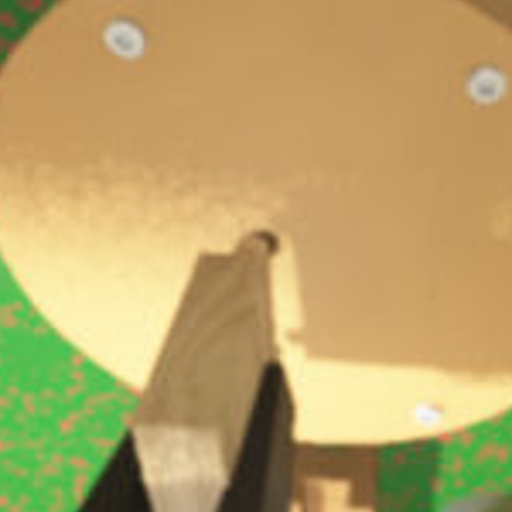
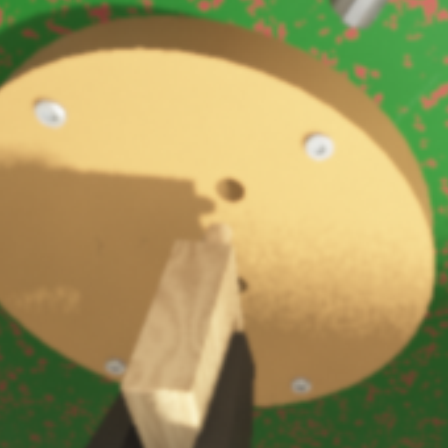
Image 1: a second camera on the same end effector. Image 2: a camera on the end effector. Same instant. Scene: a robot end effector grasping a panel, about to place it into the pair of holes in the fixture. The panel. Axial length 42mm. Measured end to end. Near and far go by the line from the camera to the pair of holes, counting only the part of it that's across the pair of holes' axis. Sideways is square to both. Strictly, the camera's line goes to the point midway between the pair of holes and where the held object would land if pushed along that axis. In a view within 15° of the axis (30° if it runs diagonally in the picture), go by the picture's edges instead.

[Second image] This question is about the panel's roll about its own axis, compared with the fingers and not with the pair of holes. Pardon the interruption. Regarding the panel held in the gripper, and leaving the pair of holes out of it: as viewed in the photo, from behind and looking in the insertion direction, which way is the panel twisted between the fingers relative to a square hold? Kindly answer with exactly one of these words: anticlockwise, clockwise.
clockwise
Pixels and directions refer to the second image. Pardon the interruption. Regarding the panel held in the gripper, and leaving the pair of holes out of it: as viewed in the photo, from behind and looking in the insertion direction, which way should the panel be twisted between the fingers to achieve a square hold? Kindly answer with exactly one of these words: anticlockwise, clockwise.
anticlockwise
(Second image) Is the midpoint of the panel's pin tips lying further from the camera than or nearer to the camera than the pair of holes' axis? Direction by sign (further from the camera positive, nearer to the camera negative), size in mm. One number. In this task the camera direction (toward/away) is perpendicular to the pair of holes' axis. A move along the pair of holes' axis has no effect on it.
4.7
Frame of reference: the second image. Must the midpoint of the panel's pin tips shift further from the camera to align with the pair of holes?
No
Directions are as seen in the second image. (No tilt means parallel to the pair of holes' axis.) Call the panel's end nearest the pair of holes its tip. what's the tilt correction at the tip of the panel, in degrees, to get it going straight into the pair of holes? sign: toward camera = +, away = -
-2.8°
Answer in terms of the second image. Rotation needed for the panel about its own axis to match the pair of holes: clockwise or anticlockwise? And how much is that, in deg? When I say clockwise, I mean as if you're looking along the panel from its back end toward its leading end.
Clockwise, 2.5°
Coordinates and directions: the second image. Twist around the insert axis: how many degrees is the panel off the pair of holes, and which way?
2.5°, counterclockwise
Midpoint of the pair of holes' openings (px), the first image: [265, 300]
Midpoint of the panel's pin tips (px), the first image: [259, 307]
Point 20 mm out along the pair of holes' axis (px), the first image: [241, 388]
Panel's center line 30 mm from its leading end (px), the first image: [216, 451]
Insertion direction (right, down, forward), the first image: [0.04, -0.69, 0.73]
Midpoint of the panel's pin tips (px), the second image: [226, 275]
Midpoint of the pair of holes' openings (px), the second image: [232, 240]
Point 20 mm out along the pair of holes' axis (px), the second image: [212, 308]
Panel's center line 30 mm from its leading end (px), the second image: [192, 396]
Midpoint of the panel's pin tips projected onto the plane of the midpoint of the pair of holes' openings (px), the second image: [232, 256]
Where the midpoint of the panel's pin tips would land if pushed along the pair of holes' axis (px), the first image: [266, 282]
